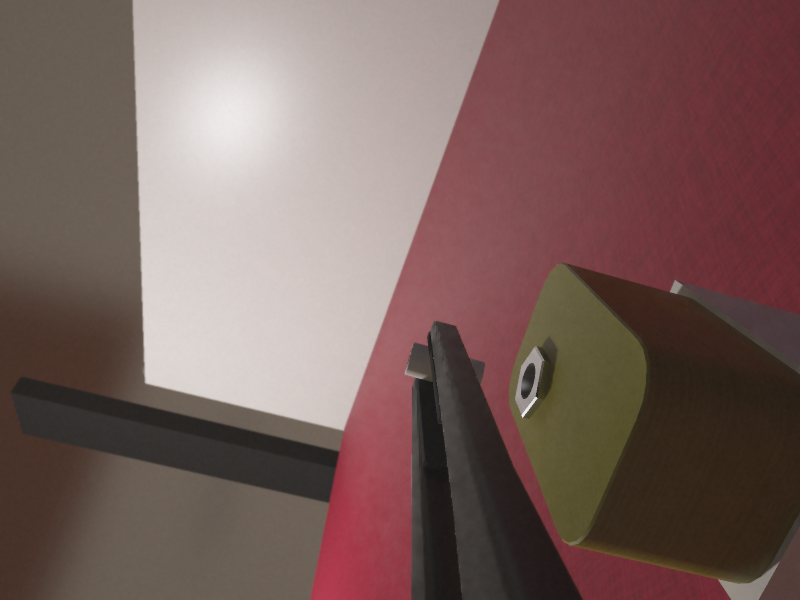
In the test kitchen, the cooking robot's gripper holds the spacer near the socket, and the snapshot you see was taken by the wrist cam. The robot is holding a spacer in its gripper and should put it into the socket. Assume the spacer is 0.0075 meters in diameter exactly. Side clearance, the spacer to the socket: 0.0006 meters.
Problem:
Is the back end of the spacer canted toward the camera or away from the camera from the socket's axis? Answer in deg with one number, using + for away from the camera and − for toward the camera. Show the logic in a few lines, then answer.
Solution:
If it were straight, the spacer would be seen about 76° from end-on
It's seen about 83° from end-on
Its back end leans 83 - 76 = 7° away from the camera, so its tip points toward the camera
So: 7
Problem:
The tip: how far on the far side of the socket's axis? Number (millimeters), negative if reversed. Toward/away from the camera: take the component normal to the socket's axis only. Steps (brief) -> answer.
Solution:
Tip at (480, 378), socket at (527, 380)
Gap along the axis ≈ 12.4 mm
Pushed straight in, it lands at (532, 391)
Its miss has a component of 6.9 px toward the camera
Scale that way ≈ 1.44 px/mm
Offset = 6.9 / 1.44 = 4.8 mm
So: -4.8
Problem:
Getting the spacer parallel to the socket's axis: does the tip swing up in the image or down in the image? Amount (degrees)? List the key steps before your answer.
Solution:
Tip at (480, 378)
10 mm back along its center line: (436, 366)
If it were straight, that would be at (437, 367)
The difference has a component of 1.3 px up in the image
At about 4.53 px/mm, that's 1.3 / 4.53 = 0.3 mm
Its back end leans asin(0.3 / 10) = 2° that way, so its tip points down in the image
So: Up, 2°
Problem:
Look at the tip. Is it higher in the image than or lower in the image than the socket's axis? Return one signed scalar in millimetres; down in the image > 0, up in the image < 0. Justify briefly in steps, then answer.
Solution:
Tip at (480, 378), socket at (527, 380)
Gap along the axis ≈ 12.4 mm
Pushed straight in, it lands at (532, 391)
Its miss has a component of 9.4 px down in the image
Scale that way ≈ 4.4 px/mm
Offset = 9.4 / 4.4 = 2.1 mm
So: 2.1
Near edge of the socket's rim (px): (534, 382)
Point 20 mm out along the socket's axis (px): (445, 359)
